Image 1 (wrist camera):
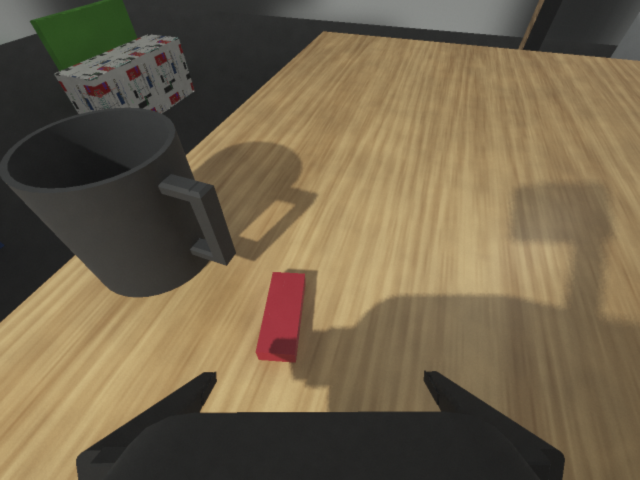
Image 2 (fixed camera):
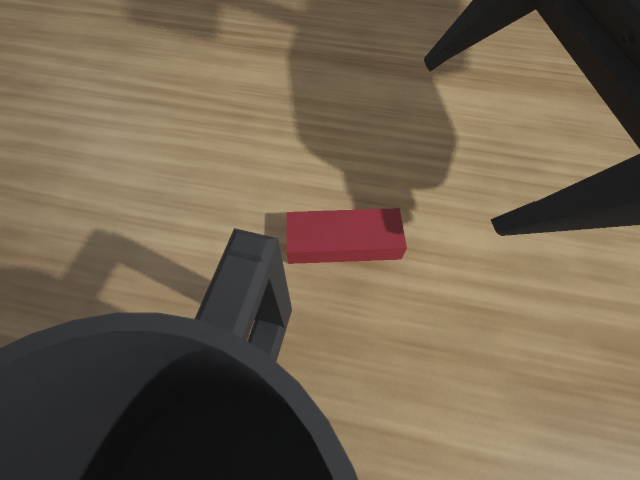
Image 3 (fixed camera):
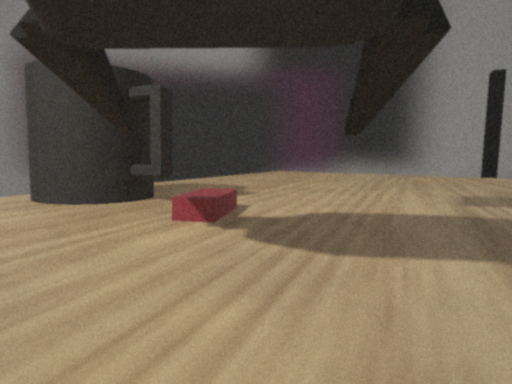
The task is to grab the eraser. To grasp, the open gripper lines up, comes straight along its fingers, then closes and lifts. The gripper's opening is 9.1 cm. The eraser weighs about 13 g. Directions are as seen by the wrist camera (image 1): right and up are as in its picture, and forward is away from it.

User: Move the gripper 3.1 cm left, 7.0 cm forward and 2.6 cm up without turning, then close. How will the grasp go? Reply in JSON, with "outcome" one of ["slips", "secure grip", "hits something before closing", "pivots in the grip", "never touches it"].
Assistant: {"outcome": "secure grip"}

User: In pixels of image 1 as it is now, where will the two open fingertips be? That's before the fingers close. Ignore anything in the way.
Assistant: (206, 290) and (342, 290)
